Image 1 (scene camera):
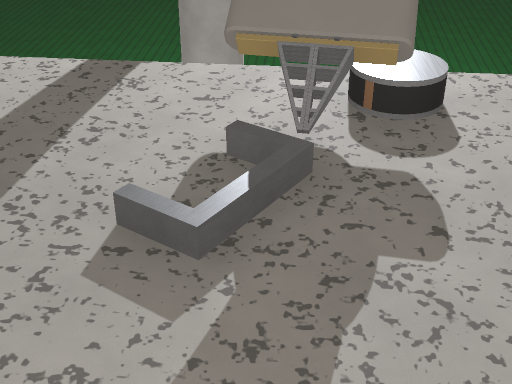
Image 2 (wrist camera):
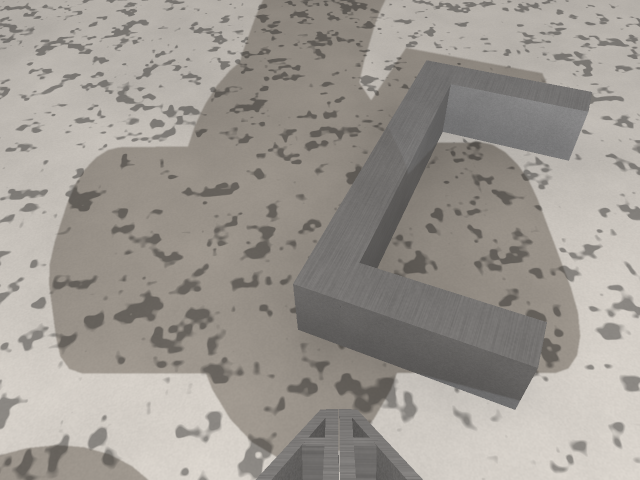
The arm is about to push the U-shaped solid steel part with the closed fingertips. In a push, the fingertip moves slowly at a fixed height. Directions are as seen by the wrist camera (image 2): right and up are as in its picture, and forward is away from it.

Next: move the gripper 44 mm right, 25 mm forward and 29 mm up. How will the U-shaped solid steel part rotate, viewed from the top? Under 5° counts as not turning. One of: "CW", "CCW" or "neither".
CCW
